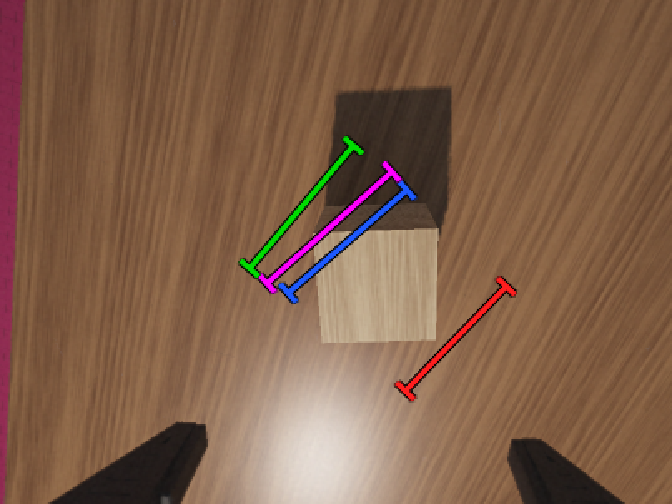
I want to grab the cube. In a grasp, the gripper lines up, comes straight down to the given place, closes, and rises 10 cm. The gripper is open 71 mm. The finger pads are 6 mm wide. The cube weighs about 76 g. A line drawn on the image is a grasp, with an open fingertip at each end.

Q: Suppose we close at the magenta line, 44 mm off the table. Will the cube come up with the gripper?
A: No.
